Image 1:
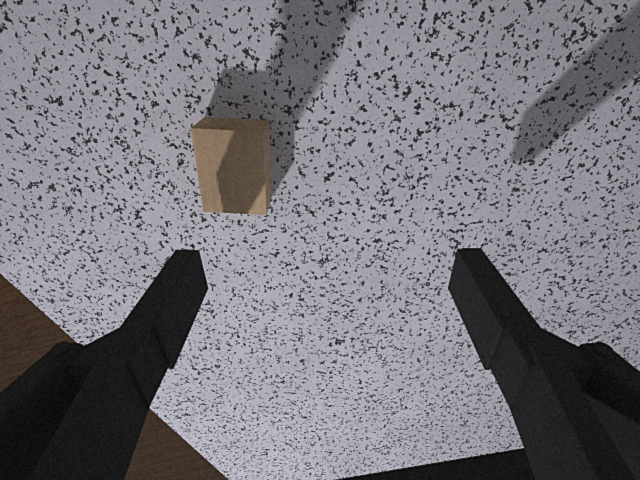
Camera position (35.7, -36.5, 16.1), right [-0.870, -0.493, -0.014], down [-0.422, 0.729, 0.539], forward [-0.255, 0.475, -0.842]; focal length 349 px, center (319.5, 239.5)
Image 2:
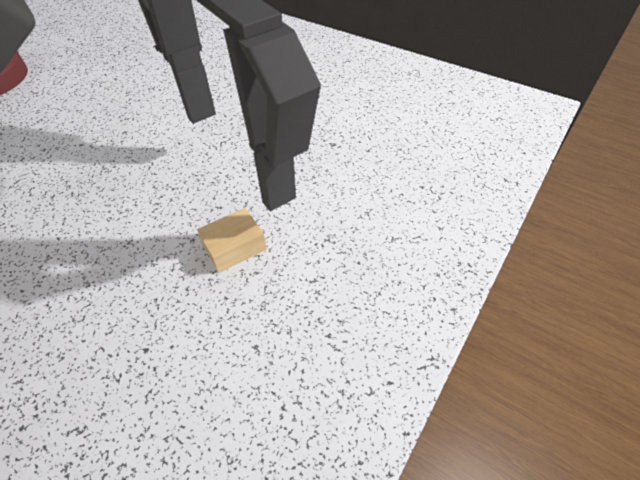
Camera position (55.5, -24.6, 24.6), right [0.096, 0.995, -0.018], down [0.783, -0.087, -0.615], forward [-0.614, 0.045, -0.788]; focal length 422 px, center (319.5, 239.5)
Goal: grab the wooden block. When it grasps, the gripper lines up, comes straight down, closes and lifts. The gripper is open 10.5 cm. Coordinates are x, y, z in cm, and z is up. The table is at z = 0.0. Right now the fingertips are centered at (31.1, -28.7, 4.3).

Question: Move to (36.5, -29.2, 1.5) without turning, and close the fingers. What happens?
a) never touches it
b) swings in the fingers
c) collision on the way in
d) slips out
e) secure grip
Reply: e

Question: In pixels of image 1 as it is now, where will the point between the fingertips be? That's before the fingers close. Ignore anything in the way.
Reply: (227, 175)

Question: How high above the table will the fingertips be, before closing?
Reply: 1.5 cm
